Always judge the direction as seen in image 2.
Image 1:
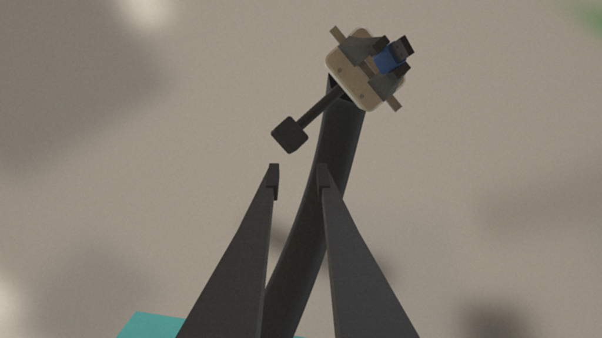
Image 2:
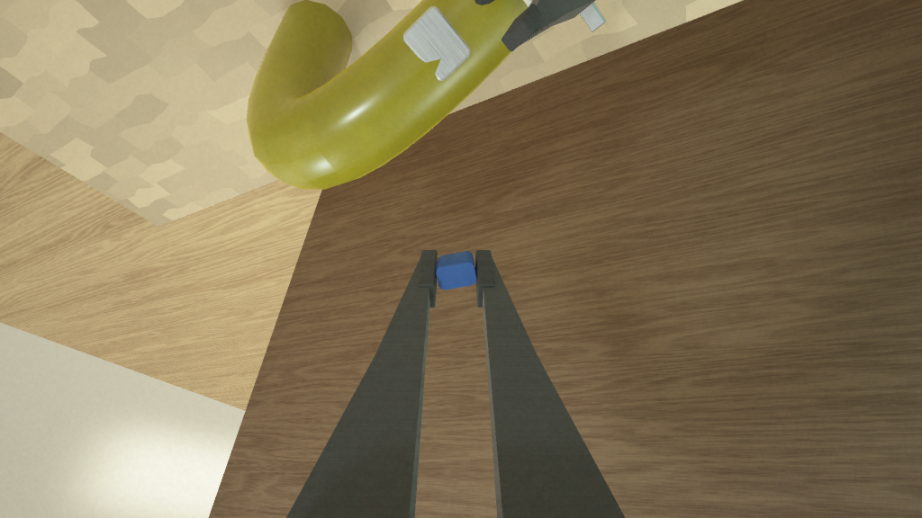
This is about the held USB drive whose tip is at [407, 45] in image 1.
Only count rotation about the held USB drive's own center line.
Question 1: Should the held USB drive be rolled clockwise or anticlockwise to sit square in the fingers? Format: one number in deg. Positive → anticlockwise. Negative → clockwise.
-10.5

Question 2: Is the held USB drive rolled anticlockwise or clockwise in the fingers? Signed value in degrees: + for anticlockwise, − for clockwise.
10.5
